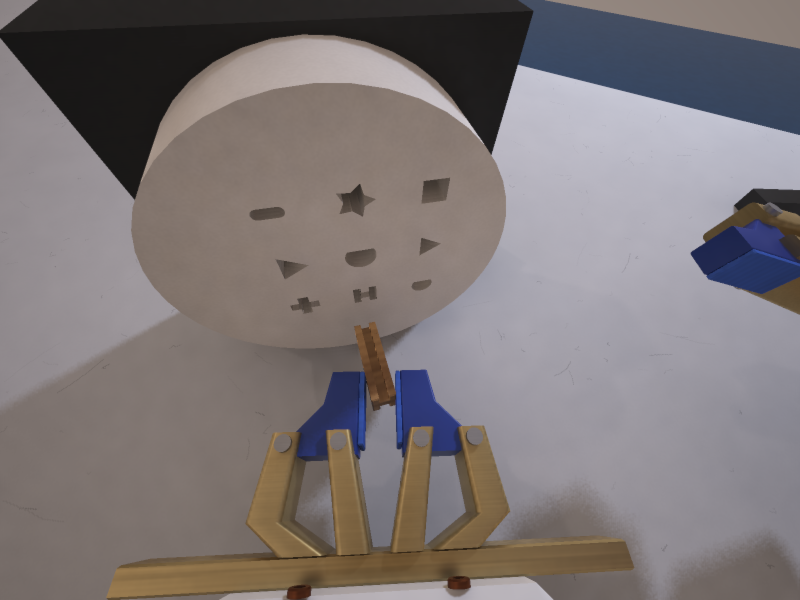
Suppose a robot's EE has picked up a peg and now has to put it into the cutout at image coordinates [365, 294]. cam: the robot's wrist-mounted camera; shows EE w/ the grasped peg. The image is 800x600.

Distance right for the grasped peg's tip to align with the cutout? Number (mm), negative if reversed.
2.7

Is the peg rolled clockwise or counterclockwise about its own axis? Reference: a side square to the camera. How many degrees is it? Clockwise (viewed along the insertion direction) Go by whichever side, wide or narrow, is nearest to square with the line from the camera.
clockwise, 4°

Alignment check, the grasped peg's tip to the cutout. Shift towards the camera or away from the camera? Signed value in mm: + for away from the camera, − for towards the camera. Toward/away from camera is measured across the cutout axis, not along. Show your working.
Tip at (365, 329), cutout at (365, 294)
Gap along the axis ≈ 6.8 mm
Pushed straight in, it lands at (362, 314)
Its miss has a component of 19.0 px away from the camera
Scale that way ≈ 1.43 px/mm
Offset = 19.0 / 1.43 = 13.3 mm
Answer: -13.3

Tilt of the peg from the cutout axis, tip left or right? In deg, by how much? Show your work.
Tip at (365, 329)
30 mm back along its center line: (384, 401)
If it were straight, that would be at (381, 407)
The difference has a component of 3.9 px right
At about 3.07 px/mm, that's 3.9 / 3.07 = 1.3 mm
Its back end leans asin(1.3 / 30) = 2° that way, so its tip points left
Answer: left, 2°

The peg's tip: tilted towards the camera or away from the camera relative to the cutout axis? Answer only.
away

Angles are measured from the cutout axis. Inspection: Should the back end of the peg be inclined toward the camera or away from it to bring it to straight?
The back end should be inclined 8° away from the camera.

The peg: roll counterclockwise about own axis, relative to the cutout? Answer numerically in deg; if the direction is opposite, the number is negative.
0
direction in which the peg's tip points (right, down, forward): [-0.28, -0.71, 0.64]
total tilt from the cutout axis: 9°
